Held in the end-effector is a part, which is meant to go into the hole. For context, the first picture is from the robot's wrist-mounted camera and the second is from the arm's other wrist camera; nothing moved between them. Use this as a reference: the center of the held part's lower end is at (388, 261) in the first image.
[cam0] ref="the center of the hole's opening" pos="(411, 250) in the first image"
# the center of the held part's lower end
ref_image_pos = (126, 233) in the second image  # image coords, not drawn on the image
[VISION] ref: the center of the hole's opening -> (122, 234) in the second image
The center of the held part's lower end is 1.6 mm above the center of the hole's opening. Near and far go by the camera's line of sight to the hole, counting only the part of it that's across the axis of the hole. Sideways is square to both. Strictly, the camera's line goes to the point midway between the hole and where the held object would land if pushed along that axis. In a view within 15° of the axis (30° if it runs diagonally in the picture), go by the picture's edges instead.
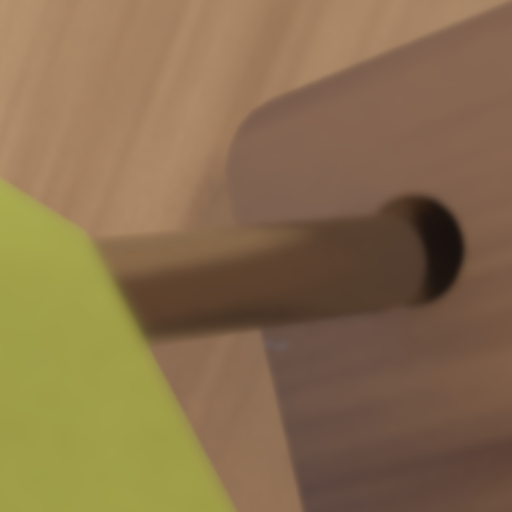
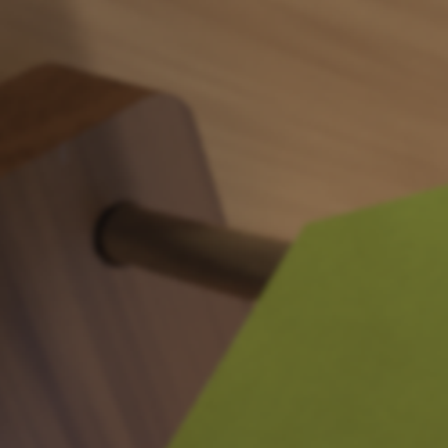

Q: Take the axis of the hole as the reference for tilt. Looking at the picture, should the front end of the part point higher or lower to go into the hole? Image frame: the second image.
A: higher

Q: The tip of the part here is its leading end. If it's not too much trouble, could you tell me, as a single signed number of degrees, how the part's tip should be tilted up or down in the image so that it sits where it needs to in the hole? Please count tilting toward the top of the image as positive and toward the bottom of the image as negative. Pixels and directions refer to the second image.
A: +3°

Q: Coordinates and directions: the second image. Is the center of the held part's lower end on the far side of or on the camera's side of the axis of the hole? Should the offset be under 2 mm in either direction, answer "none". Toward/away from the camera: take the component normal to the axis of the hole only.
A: none

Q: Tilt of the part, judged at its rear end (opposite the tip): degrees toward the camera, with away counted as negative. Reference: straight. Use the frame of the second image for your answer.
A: 7°
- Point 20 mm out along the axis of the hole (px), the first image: (228, 243)
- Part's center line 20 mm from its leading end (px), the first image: (166, 287)
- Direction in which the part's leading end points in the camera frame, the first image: [0.74, -0.10, 0.67]
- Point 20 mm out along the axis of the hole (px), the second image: (270, 289)
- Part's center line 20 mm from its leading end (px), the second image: (260, 269)
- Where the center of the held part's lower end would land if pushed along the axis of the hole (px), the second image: (116, 229)
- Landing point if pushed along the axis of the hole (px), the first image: (401, 261)
